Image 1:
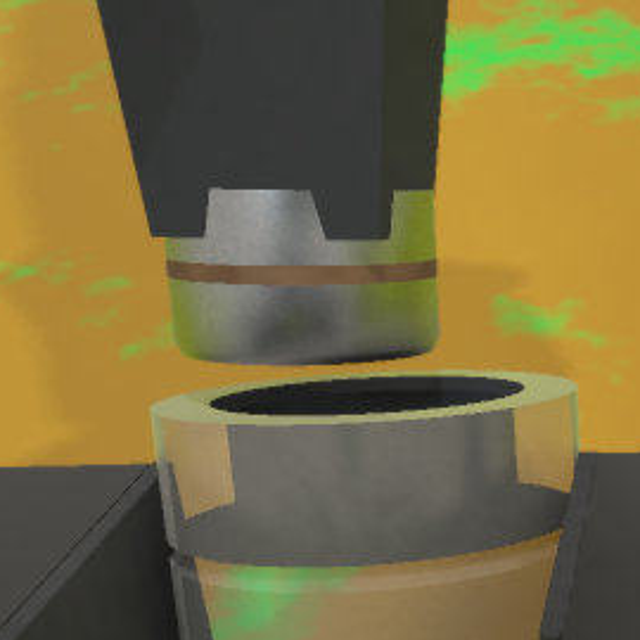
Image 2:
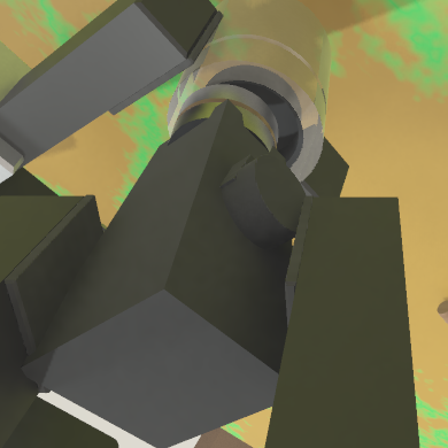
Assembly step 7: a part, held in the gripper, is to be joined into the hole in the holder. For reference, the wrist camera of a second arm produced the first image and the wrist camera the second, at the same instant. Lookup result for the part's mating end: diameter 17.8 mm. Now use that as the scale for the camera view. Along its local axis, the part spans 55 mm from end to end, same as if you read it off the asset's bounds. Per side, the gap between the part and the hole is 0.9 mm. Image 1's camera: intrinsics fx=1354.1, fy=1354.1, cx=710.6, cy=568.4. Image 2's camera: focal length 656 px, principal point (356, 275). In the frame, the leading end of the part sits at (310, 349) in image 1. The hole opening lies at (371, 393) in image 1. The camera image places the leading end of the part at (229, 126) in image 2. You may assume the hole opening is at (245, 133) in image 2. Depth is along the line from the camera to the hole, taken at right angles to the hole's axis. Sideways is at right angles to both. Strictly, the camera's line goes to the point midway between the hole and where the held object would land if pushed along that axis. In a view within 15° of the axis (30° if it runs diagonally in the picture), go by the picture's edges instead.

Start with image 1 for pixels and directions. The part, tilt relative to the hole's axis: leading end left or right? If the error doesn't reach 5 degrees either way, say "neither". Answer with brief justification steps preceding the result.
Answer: Leading end at (310, 349)
20 mm back along its center line: (290, 44)
If it were straight, that would be at (280, 45)
The difference has a component of 10.0 px right
At about 15.78 px/mm, that's 10.0 / 15.78 = 0.6 mm
Its tail end leans asin(0.6 / 20) = 2° that way, so its leading end points left
Answer: neither

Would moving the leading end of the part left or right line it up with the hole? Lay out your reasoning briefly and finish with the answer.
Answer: Leading end at (310, 349), hole at (371, 393)
Gap along the axis ≈ 3.2 mm
Pushed straight in, it lands at (315, 394)
Its miss has a component of 55.7 px left
Scale that way ≈ 14.67 px/mm
Offset = 55.7 / 14.67 = 3.8 mm
Answer: Right

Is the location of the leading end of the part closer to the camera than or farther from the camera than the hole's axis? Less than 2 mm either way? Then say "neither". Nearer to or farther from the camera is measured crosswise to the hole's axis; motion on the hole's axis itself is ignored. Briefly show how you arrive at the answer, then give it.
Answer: Image 1: leading end at (310, 349), hole at (371, 393)
Image 2: leading end at (229, 126), hole at (245, 133)
Let g be the gap along the axis, d the offset away from image 1's camera, and s the offset to the right in image 1
s ≈ -3.8 mm
In image 1 it looks 3.3 mm out along the axis: 0.99 g + 0.12 d = 3.3
In image 2 it looks -0.5 mm out along the axis: 0.55 g - 0.79 d + 0.28 s = -0.5
Solving: g = 3.2 mm, d = 1.5 mm
Answer: neither

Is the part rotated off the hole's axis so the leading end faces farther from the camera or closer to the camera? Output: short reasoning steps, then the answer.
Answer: If it were straight, the part would be seen about 85° from end-on
It's seen about 83° from end-on
Its tail end leans 85 - 83 = 2° closer to the camera, so its leading end points farther from the camera
Answer: Farther
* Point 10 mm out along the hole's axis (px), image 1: (358, 247)
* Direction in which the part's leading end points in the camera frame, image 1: [-0.02, 0.96, 0.28]
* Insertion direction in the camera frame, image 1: [0.02, 0.97, 0.25]
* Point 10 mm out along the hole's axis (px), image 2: (237, 164)
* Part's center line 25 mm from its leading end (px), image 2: (205, 219)
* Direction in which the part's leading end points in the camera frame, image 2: [0.02, -0.73, 0.69]
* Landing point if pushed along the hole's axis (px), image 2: (232, 117)
